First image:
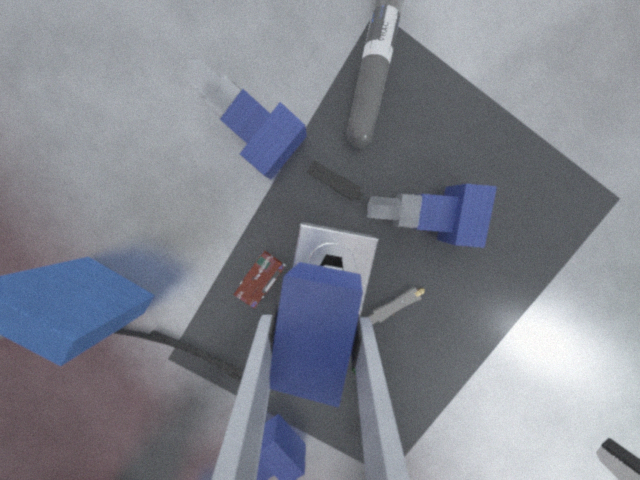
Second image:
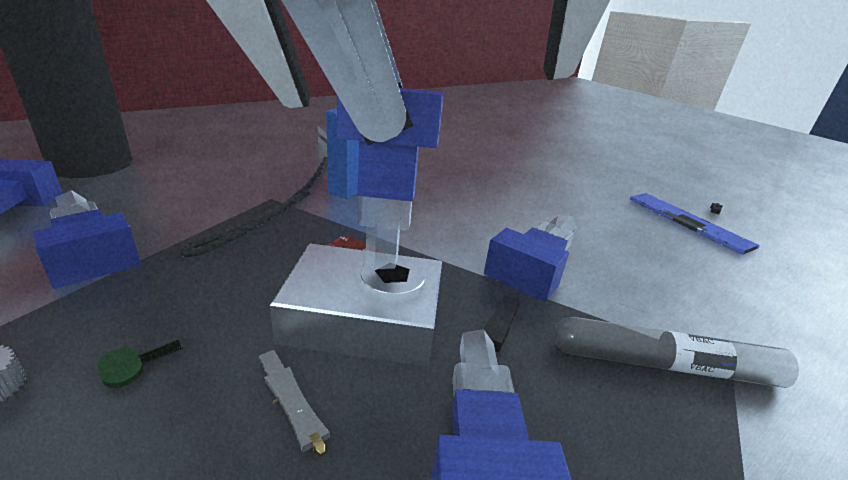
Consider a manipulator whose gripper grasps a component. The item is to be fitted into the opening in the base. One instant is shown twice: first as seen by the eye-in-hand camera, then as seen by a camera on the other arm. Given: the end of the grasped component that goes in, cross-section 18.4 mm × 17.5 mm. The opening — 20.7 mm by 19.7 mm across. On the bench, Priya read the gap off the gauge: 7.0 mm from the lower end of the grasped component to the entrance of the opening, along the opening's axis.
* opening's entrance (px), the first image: (331, 266)
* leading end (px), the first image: (332, 276)
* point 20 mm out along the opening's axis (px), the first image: (334, 273)
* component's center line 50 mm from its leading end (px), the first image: (325, 301)
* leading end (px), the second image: (382, 262)
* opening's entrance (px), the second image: (393, 273)
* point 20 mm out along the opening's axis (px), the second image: (395, 243)
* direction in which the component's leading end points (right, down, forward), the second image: [-0.08, 0.93, 0.37]
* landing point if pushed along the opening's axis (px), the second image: (381, 273)
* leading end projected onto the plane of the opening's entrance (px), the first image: (332, 274)
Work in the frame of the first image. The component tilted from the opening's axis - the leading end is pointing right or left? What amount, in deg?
right, 8.6°
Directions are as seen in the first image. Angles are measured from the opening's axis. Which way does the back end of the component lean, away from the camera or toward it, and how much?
Toward the camera, 3.5 degrees.
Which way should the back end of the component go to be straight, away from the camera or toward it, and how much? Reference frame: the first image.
Away from the camera, 3.5 degrees.
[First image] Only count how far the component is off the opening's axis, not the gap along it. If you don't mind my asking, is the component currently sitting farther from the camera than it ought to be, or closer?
farther
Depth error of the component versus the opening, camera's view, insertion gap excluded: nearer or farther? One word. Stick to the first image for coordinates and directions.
farther
